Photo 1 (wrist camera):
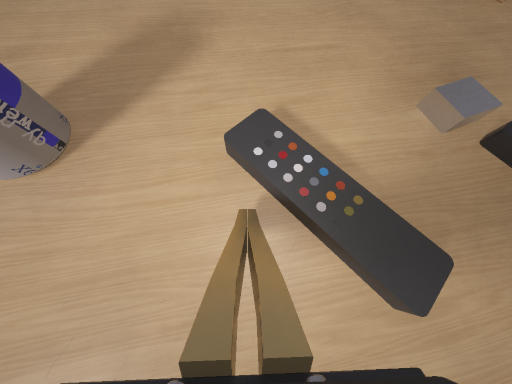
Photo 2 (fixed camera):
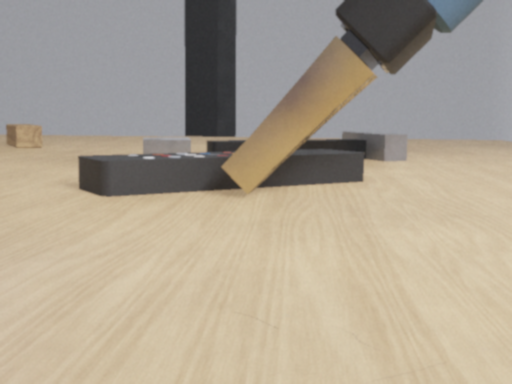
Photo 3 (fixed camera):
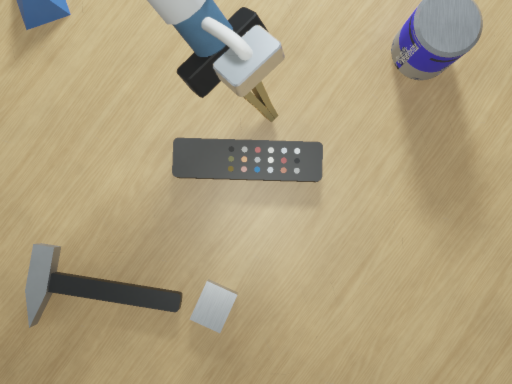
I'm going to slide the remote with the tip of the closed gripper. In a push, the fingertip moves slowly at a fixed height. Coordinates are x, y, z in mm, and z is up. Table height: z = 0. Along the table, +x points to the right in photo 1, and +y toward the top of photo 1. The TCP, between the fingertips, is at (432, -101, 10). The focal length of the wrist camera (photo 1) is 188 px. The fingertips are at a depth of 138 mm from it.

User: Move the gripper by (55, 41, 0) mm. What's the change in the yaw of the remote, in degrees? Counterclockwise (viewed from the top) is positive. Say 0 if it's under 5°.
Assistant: -25

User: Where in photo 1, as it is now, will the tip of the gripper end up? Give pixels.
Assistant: (313, 172)

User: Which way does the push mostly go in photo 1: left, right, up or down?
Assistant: right

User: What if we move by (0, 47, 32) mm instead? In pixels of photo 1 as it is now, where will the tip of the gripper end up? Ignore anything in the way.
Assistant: (248, 140)

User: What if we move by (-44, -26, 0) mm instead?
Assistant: (180, 259)
